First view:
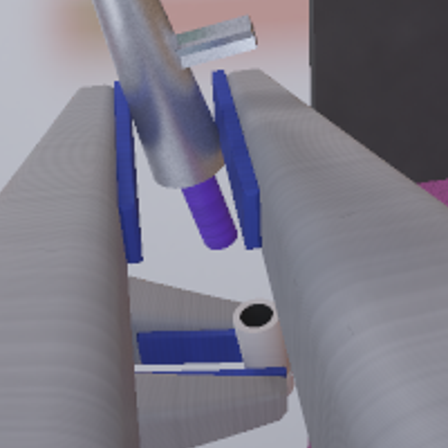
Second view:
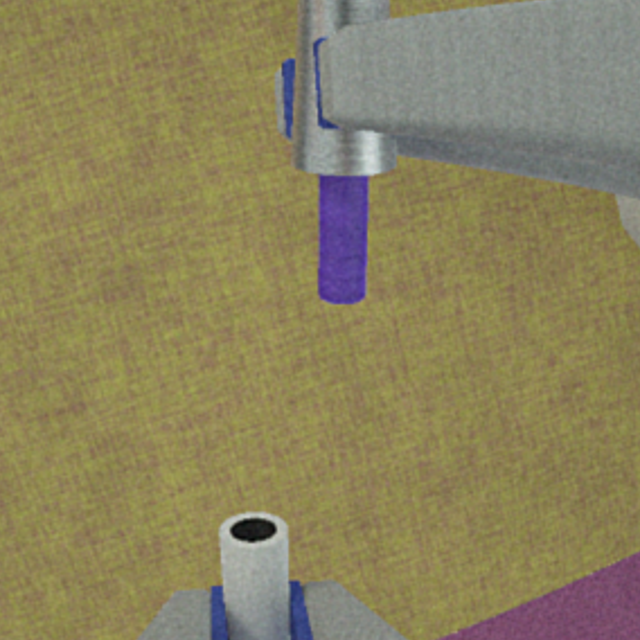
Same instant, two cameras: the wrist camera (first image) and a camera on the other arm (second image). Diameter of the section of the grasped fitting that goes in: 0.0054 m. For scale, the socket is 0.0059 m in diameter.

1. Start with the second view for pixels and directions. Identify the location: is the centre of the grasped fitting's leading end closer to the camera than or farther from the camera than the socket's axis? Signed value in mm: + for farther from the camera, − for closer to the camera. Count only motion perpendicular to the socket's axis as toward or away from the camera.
-0.2
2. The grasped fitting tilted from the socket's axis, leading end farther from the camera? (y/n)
Yes
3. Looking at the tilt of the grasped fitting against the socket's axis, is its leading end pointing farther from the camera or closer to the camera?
Farther
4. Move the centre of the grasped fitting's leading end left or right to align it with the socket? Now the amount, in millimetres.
Left, 11.3 mm
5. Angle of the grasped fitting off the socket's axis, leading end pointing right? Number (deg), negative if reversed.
-1
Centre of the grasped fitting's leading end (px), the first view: (221, 238)
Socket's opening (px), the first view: (256, 315)
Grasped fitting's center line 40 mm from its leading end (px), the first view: (130, 13)
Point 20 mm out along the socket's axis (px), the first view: (239, 238)
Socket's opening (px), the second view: (253, 529)
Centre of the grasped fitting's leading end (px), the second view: (342, 295)
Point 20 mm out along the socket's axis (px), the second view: (246, 384)
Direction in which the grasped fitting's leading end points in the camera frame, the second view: [0.02, 0.88, 0.47]
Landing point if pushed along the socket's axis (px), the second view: (341, 528)
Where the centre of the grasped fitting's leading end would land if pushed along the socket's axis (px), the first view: (251, 361)
